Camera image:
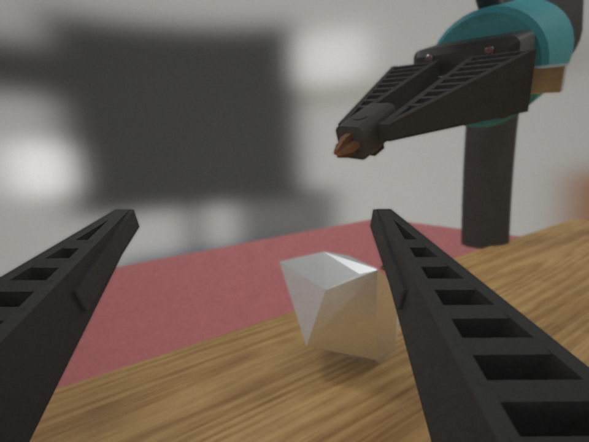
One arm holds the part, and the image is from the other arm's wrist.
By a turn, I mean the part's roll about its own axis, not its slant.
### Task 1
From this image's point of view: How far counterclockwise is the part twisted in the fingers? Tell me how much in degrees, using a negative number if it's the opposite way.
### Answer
-1
